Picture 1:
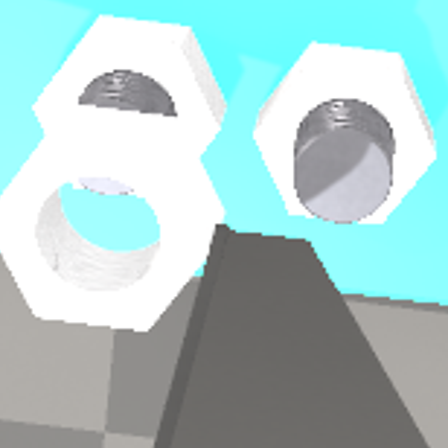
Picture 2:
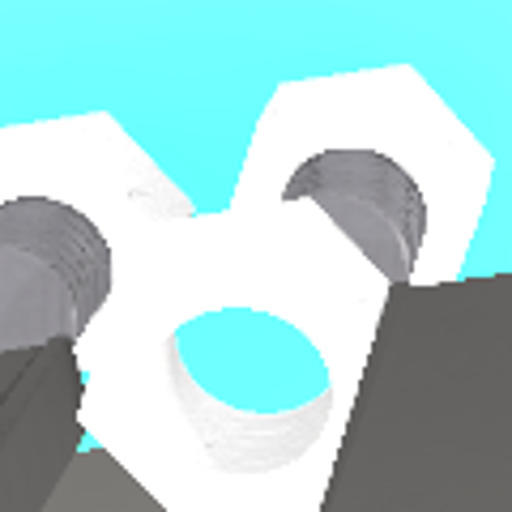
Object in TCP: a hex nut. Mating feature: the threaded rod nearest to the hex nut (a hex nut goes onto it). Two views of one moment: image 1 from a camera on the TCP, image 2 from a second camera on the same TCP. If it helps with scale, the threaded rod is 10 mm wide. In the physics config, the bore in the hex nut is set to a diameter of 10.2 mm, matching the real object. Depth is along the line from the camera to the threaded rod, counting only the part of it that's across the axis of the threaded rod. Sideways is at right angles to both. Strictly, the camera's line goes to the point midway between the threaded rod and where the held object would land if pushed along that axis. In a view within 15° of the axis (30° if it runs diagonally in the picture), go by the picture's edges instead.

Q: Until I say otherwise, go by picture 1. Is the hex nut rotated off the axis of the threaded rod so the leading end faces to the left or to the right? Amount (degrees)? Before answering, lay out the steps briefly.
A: Leading end at [119, 197]
10 mm back along its center line: [94, 242]
If it were straight, that would be at [97, 242]
The difference has a component of 3.3 px to the left
At about 12.69 px/mm, that's 3.3 / 12.69 = 0.3 mm
Its rear end leans asin(0.3 / 10) = 2° that way, so its leading end points to the right
Final answer: 2 degrees right

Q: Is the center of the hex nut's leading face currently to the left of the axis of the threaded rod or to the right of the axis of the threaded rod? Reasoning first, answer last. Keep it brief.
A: Leading end at [119, 197], threaded rod at [110, 149]
Gap along the axis ≈ 11.0 mm
Pushed straight on, it lands at [139, 154]
Its miss has a component of 28.3 px to the right
Scale that way ≈ 10.85 px/mm
Offset = 28.3 / 10.85 = 2.6 mm
Final answer: Right

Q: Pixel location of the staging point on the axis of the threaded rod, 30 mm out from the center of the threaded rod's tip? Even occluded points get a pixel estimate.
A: [38, 284]

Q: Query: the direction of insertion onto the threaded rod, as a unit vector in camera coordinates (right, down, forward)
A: [-0.02, -0.32, 0.95]

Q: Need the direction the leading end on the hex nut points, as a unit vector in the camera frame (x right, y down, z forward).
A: [0.01, -0.32, 0.95]

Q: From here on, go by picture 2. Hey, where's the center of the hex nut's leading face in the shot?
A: [262, 334]

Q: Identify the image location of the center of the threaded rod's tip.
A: [334, 264]

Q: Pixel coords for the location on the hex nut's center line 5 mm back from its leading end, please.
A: [249, 367]

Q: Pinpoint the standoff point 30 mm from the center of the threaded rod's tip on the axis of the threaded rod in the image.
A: [251, 473]

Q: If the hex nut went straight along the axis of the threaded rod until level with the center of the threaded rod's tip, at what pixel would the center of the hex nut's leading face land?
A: [291, 269]
